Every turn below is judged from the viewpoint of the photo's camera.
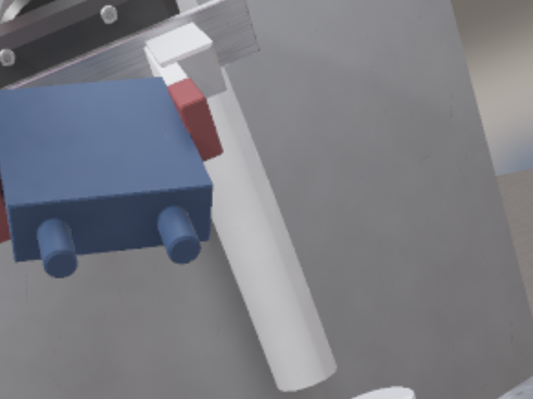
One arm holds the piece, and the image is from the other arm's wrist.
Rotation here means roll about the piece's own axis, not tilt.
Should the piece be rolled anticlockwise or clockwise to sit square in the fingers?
Anticlockwise
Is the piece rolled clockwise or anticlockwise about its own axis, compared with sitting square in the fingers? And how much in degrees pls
18 deg clockwise
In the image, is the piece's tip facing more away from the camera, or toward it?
Toward
